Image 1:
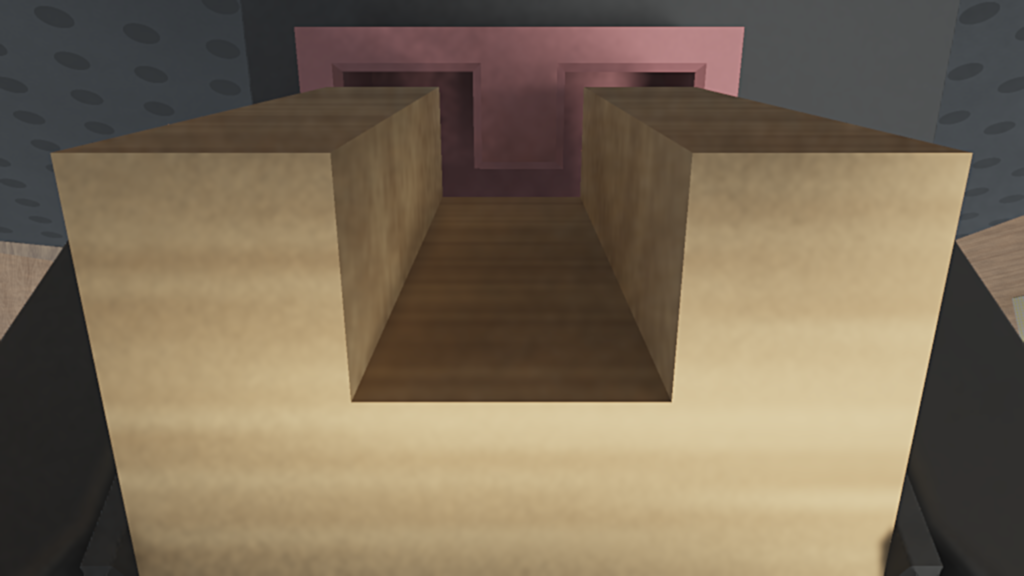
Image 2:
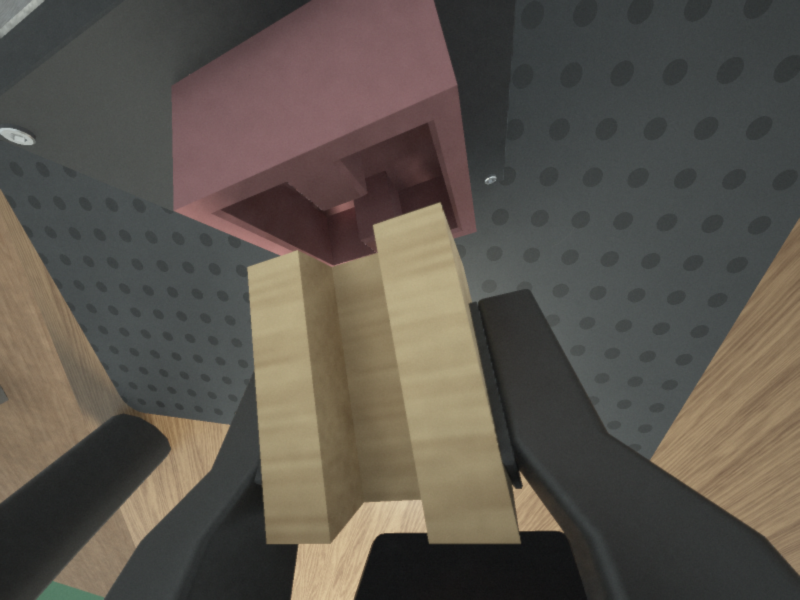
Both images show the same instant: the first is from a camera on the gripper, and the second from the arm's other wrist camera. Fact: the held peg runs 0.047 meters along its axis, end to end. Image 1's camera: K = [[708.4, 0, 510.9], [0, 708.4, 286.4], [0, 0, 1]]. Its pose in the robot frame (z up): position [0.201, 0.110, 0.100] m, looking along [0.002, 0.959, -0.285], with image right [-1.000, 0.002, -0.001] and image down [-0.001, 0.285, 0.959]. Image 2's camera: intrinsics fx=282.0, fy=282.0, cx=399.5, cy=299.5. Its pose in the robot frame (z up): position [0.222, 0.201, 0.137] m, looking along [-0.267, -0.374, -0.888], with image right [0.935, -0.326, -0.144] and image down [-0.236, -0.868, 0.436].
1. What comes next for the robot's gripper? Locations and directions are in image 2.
It's lined up and straight, so slide it straight in.
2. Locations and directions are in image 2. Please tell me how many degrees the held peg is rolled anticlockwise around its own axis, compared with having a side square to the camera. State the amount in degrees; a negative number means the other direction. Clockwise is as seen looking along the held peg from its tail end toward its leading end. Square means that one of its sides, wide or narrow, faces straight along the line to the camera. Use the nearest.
20
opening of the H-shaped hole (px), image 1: (518, 244)
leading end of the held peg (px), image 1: (511, 262)
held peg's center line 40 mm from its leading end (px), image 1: (511, 462)
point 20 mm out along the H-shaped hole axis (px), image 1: (519, 296)
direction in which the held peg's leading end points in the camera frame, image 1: [0.00, -0.33, 0.95]
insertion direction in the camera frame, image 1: [0.00, -0.32, 0.95]
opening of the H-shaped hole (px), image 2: (363, 223)
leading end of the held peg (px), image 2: (376, 266)
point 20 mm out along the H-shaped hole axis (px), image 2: (377, 303)
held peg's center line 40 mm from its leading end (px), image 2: (407, 447)
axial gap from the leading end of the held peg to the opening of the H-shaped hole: 11.1 mm
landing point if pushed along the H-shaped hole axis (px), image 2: (368, 224)
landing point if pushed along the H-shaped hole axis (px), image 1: (511, 237)
